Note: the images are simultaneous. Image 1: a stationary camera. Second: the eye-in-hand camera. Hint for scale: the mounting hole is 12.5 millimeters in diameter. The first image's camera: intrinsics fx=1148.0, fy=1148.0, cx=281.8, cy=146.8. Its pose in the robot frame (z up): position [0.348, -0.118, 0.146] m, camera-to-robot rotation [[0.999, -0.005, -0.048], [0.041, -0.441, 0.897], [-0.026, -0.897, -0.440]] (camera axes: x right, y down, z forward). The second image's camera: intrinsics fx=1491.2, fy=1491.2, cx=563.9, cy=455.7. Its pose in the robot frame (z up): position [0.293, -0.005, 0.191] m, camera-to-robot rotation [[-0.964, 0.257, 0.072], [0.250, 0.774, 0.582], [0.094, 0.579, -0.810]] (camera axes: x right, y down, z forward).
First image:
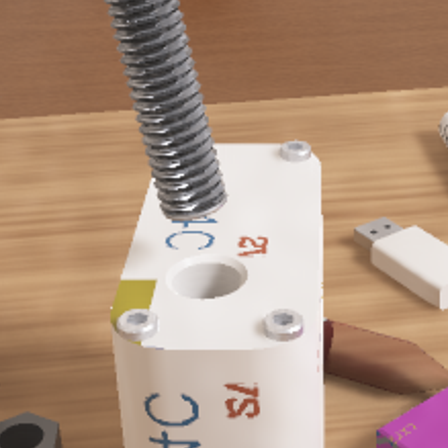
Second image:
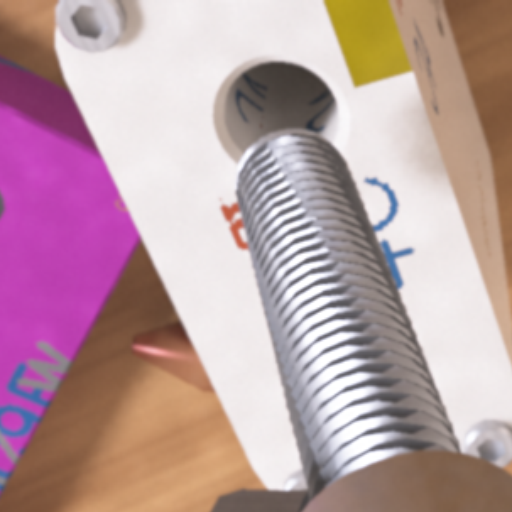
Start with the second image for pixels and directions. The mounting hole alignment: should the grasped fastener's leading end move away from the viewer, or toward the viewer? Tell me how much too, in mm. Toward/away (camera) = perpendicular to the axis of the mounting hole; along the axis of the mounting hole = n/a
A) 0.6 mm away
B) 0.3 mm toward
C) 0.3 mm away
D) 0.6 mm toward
D
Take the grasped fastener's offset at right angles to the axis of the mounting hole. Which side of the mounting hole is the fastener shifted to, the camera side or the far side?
The far side, 0.6 mm.
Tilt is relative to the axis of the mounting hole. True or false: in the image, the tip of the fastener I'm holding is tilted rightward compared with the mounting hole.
False
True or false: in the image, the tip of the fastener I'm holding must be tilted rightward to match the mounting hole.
True
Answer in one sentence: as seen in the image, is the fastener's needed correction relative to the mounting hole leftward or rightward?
Its needed correction is leftward.
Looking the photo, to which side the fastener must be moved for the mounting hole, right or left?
Left
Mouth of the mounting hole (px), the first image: [206, 276]
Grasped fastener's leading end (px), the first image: [195, 206]
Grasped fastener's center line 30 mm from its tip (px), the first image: [153, 43]
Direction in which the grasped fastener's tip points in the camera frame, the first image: [0.20, 0.91, 0.37]
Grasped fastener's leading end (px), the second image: [292, 181]
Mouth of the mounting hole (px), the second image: [281, 120]
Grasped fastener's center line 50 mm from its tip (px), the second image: [382, 462]
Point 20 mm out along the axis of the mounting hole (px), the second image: [269, 201]
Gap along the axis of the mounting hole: 13.2 mm
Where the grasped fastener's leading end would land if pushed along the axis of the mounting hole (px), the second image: [298, 128]
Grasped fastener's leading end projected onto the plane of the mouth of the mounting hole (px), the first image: [199, 271]
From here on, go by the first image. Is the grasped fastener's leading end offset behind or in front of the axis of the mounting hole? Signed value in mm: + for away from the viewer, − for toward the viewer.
1.7
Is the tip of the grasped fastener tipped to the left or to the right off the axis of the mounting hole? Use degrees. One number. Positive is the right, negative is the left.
10
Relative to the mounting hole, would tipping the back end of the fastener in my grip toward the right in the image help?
Yes
